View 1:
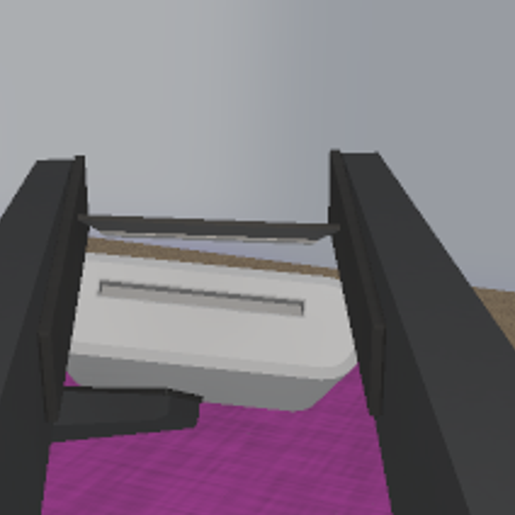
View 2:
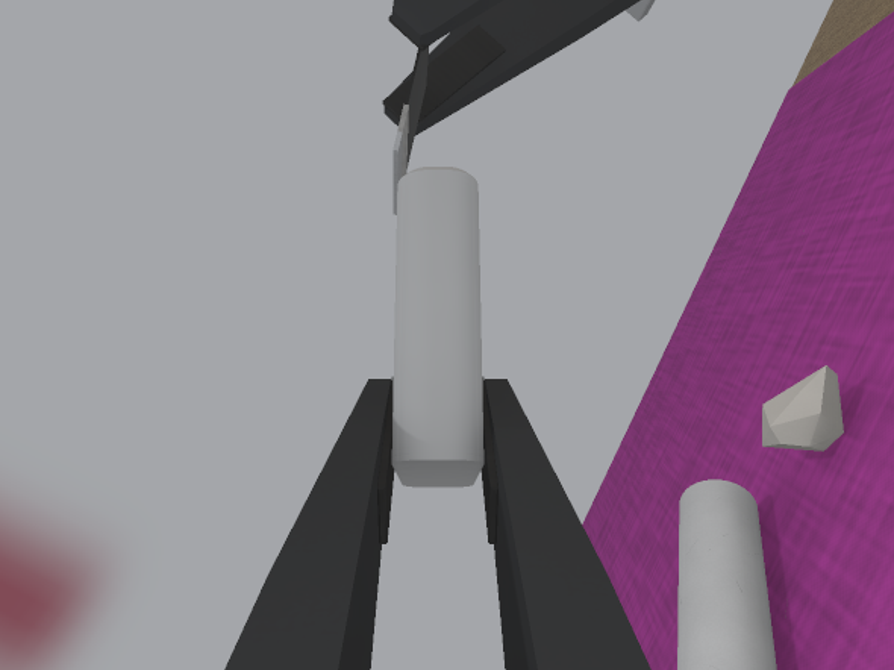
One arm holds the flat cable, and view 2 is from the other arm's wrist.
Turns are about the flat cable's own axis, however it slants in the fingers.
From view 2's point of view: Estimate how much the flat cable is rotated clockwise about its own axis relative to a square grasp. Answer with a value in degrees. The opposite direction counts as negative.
-3
